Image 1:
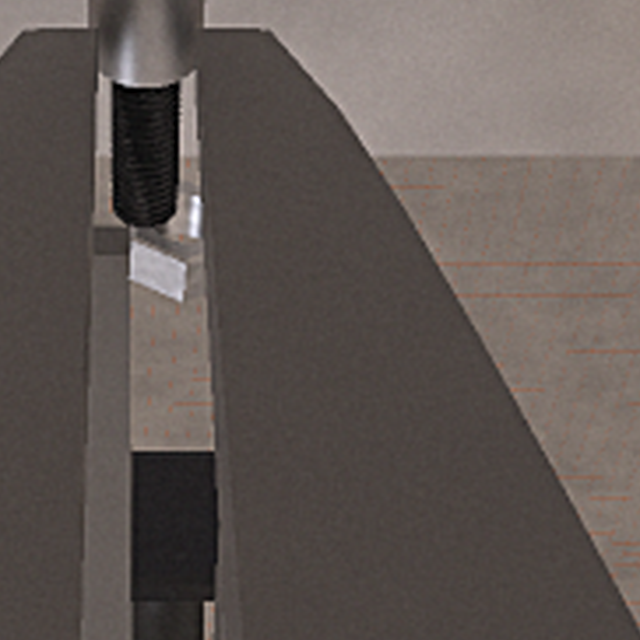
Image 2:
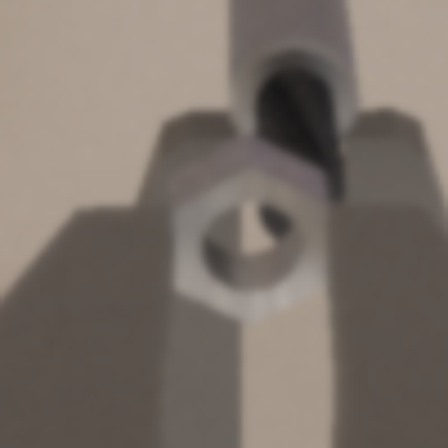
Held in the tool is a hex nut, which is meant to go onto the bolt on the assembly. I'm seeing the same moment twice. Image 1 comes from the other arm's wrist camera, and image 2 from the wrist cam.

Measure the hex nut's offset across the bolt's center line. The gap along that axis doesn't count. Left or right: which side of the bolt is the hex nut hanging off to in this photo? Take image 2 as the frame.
left

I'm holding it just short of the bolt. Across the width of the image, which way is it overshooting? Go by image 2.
To the left.

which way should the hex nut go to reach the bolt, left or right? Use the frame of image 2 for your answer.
right

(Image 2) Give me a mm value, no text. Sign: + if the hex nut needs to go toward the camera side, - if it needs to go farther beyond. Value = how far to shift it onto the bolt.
-1.6
